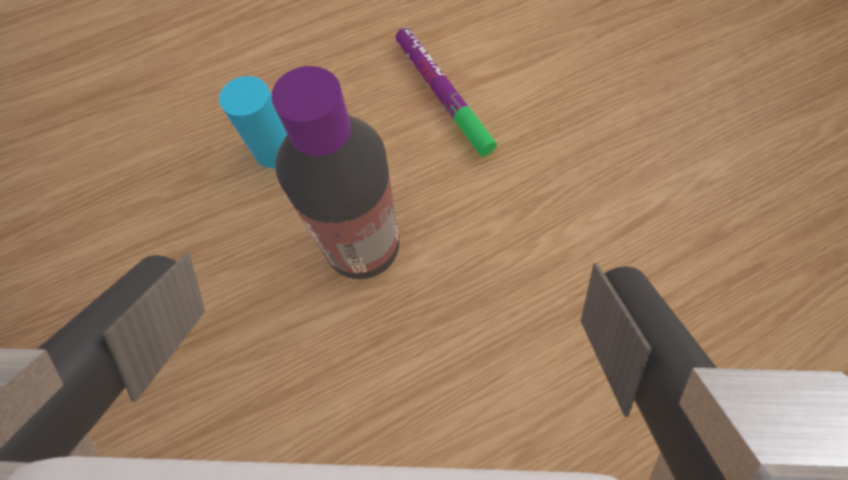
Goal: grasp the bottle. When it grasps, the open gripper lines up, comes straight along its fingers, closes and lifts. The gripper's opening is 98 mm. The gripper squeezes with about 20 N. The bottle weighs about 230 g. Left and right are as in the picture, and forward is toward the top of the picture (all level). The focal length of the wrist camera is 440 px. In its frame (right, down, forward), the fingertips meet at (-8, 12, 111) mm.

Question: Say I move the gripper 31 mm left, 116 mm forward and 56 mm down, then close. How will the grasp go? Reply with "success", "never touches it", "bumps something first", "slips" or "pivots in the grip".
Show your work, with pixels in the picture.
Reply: Open fingertips: (237, 81) and (445, 84)
Their height above the table: 140 mm
Way in: clear.
The fingers overlap it by 44 mm from their tips.
Width at the pads: 27 mm
Once gripped, the pads press on it head-on.
Weight: about 230 g
Center of mass: (346, 201)
The pads can hold that.
Answer: success
